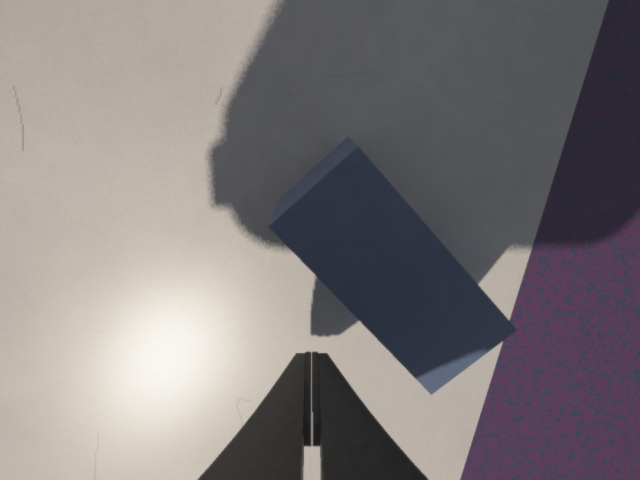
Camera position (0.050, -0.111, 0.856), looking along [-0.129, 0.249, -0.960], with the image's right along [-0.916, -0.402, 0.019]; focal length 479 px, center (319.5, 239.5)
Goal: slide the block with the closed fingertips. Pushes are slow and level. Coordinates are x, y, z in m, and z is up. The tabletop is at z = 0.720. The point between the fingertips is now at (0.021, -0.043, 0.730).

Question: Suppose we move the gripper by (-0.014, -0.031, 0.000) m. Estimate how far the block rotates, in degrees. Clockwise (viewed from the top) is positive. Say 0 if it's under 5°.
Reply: -31

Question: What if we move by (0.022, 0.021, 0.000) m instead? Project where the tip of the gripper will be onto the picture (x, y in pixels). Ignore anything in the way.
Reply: (216, 394)
